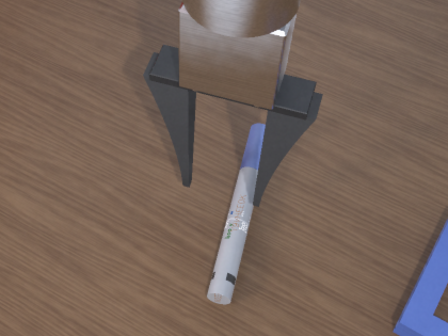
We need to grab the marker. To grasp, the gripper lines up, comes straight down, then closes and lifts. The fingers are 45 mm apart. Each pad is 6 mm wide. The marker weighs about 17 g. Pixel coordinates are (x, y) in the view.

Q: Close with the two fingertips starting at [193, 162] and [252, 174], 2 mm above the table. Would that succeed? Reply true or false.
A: false
